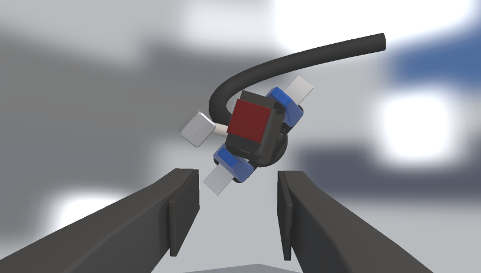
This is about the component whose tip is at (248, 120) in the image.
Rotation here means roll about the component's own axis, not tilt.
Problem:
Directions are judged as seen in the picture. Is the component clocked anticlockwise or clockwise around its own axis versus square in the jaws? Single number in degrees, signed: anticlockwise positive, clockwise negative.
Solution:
23.6

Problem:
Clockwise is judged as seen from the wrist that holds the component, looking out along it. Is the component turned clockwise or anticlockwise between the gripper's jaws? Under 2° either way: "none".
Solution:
clockwise
